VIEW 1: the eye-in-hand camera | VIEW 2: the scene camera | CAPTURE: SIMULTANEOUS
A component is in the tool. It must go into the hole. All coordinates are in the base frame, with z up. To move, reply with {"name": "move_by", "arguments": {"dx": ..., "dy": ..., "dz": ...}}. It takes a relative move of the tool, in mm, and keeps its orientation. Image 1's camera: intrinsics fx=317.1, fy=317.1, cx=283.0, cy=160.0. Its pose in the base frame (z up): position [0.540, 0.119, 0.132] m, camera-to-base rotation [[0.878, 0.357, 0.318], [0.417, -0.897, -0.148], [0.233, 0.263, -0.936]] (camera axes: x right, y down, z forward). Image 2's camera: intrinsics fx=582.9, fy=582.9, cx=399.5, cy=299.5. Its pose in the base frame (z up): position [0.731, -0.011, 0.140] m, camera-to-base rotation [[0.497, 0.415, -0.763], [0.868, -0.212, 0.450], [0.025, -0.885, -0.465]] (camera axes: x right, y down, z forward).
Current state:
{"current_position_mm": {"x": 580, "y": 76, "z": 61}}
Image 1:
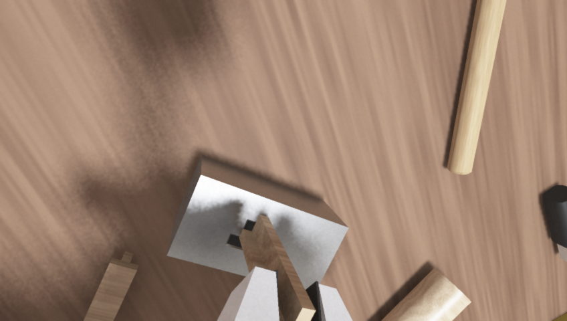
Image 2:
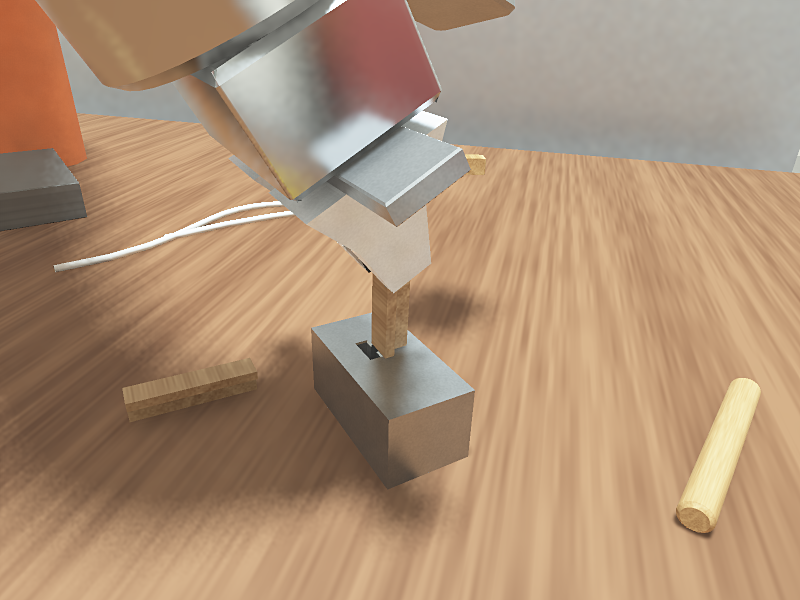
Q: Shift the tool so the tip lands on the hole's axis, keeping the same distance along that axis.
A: {"name": "move_by", "arguments": {"dx": -3, "dy": -4, "dz": 0}}
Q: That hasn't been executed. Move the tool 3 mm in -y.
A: {"name": "move_by", "arguments": {"dx": 0, "dy": -3, "dz": 0}}
